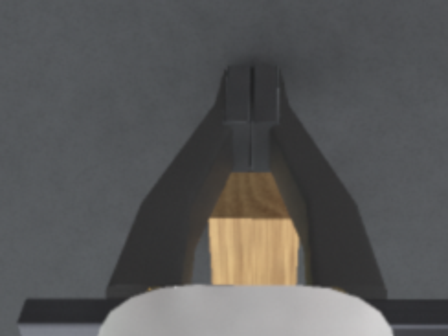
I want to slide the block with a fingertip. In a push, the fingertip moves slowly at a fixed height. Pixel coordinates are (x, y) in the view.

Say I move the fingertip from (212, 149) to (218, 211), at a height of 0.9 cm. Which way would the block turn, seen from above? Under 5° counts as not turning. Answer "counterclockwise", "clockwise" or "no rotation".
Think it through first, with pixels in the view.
In the view, it goes mostly down.
The center of mass is at (254, 232).
The push's line passes left of the center of mass.
Pushing down, left of the center of mass, turns it counterclockwise.
Answer: counterclockwise
